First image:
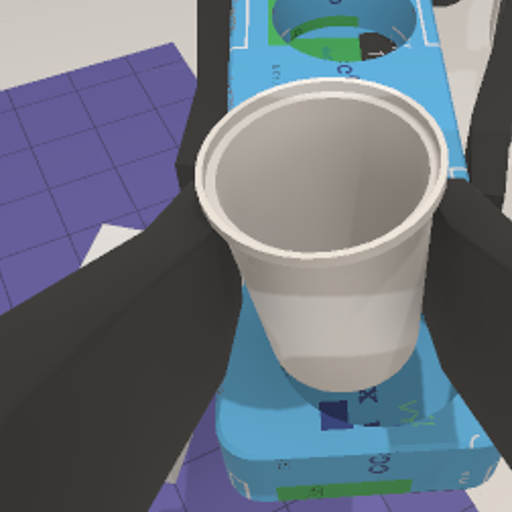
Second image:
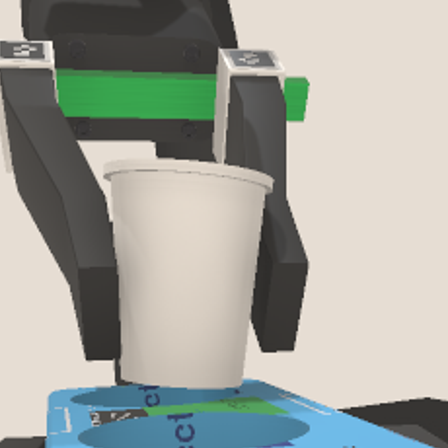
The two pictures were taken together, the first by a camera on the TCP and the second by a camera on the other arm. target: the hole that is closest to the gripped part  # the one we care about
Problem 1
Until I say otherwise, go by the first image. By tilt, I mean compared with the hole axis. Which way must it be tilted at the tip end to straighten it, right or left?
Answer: left
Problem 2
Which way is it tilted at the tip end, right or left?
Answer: right
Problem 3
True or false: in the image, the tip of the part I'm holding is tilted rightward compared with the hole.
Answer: True
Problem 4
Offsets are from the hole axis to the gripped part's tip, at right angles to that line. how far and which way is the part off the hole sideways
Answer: 6.2 mm left
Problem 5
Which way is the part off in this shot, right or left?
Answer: It's off to the left.
